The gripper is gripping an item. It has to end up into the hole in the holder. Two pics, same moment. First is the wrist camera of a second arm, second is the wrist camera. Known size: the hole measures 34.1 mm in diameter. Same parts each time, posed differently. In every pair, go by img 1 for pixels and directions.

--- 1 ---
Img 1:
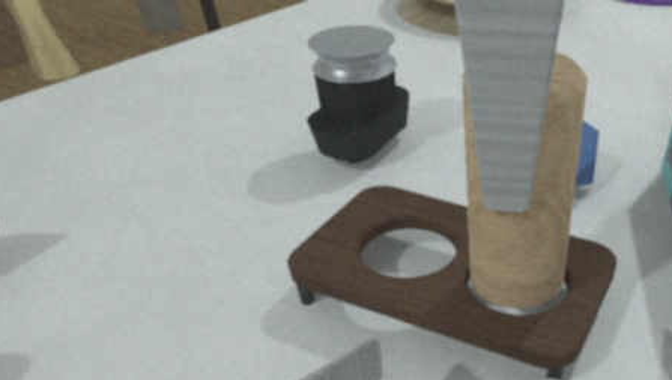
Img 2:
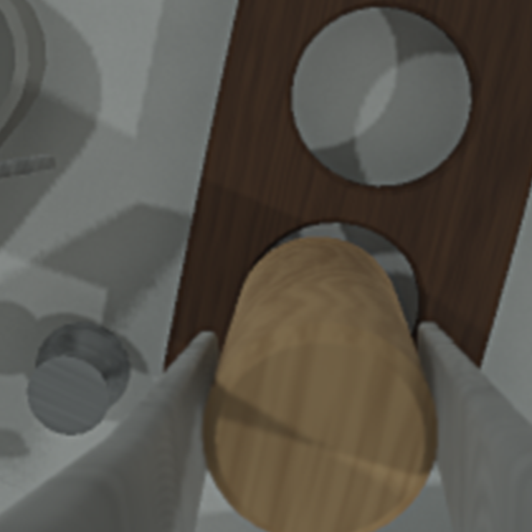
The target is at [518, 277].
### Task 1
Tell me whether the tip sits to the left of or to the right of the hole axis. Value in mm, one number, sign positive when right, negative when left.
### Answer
-0.5
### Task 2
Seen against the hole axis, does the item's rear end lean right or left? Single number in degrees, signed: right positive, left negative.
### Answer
-2.0
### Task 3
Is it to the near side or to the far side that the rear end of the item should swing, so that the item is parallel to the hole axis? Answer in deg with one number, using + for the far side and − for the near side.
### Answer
2.2

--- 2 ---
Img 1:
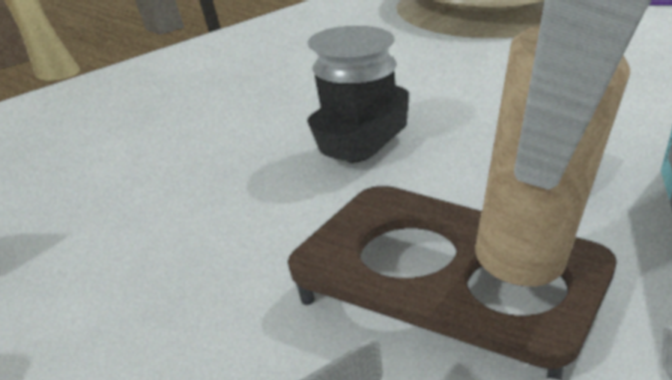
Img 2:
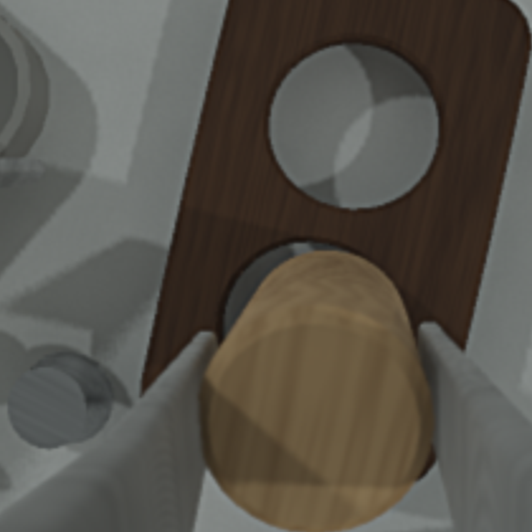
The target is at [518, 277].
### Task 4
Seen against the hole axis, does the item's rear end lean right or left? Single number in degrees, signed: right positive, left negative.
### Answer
7.2
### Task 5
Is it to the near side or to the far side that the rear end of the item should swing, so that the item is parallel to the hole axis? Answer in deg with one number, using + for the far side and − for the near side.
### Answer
2.5

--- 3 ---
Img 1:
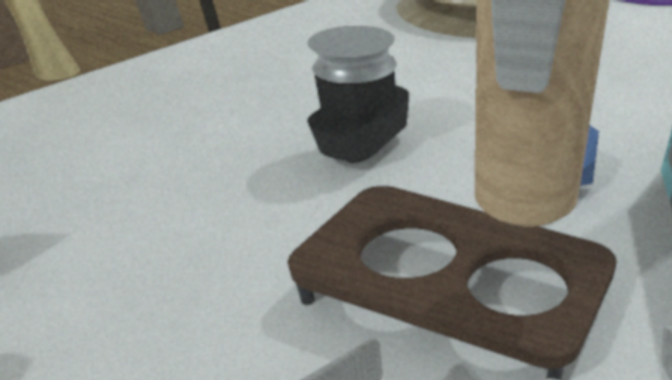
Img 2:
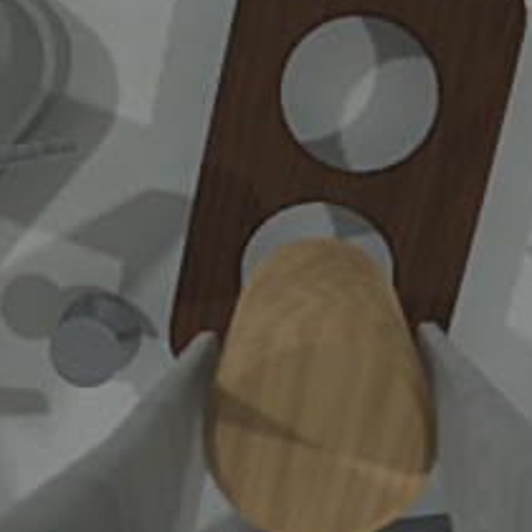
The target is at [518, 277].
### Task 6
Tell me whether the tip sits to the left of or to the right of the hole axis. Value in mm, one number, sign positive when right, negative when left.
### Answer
0.0
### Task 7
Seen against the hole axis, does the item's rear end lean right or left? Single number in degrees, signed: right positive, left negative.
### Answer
0.0
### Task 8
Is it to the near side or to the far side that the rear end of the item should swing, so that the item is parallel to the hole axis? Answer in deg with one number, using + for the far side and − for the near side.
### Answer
0.0

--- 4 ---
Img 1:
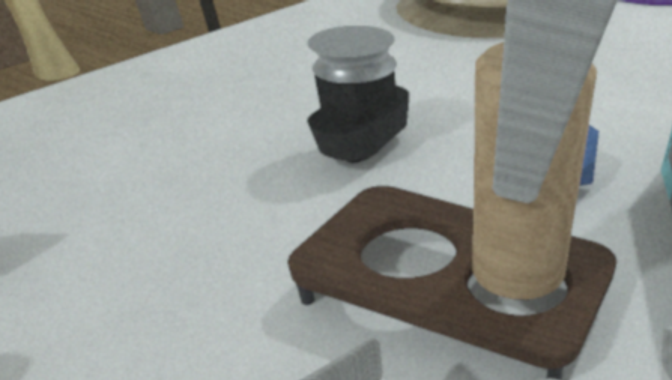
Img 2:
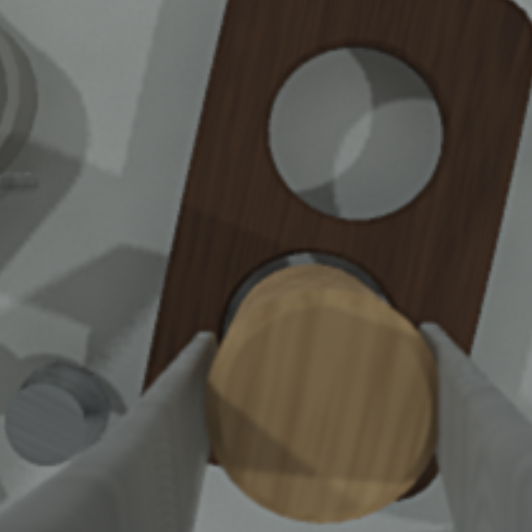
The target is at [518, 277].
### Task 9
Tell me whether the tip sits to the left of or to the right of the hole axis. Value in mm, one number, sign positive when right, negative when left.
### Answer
-0.1
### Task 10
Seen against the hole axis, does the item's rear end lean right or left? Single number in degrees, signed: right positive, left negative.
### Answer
-0.1
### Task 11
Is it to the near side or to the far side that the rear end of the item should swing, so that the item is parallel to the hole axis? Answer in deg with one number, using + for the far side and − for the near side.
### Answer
0.1

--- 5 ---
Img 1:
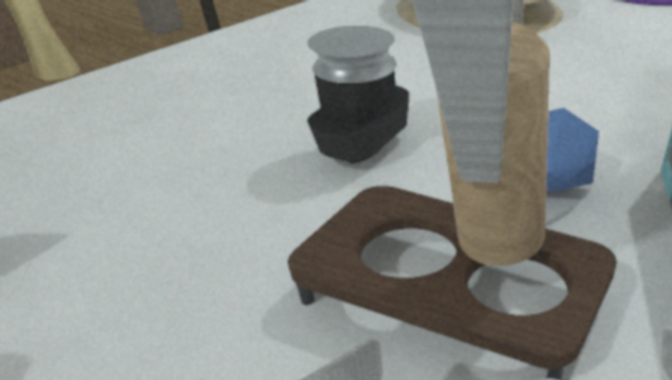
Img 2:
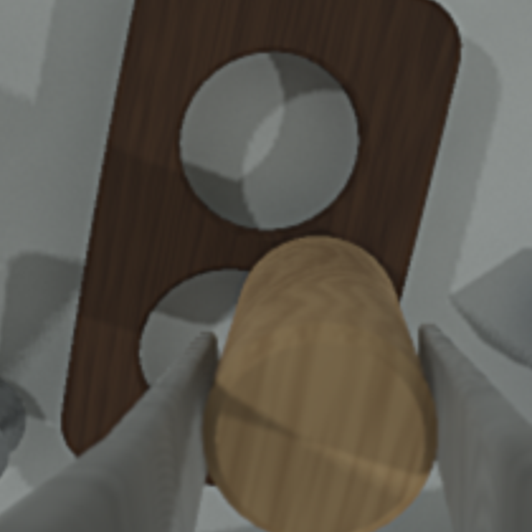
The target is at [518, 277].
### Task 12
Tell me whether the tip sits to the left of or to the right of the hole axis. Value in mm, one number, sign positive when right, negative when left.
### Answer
-6.7
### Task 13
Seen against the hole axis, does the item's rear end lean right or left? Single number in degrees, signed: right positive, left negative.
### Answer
-4.5
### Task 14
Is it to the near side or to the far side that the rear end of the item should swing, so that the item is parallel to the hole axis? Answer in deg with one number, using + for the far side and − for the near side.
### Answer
10.0
